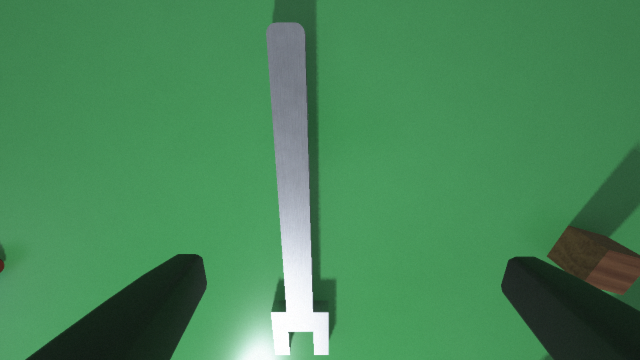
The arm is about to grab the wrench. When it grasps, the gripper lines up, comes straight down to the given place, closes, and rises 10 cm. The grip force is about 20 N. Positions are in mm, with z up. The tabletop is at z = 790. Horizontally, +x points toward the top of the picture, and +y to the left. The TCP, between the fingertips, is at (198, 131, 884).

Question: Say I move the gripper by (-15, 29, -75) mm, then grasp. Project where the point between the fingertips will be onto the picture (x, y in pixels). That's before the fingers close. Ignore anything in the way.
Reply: (292, 208)

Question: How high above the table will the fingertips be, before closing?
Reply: 19 mm

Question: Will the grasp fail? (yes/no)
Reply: yes
